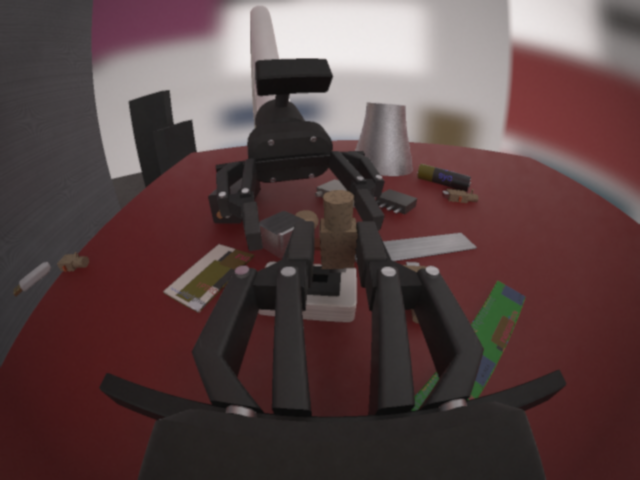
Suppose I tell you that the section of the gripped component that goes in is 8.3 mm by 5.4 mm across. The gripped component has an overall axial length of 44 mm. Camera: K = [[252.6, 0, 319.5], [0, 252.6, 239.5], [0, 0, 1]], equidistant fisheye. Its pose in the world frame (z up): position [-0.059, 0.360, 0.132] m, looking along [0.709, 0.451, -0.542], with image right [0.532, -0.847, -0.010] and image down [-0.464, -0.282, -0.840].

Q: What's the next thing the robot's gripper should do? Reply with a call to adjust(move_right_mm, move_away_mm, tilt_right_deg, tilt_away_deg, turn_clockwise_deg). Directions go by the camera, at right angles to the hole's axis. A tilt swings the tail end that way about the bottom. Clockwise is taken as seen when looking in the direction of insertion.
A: adjust(-9.5, 2.1, 1, 14, 5)
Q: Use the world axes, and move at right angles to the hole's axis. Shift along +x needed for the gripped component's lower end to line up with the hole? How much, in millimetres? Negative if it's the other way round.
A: -2.9
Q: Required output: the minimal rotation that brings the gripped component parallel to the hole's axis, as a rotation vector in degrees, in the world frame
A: [-6, 13, 0]
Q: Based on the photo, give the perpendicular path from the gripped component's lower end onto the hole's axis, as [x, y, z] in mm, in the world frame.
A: [-2.9, 9.3, 0.0]
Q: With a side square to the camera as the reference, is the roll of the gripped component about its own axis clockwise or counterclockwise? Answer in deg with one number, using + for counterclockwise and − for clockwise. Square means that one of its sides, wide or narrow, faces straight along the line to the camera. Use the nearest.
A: 2
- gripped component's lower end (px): (337, 268)
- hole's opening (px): (319, 277)
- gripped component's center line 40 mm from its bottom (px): (338, 205)
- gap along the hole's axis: 8.3 mm
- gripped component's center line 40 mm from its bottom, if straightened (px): (340, 193)
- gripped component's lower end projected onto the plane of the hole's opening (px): (337, 280)
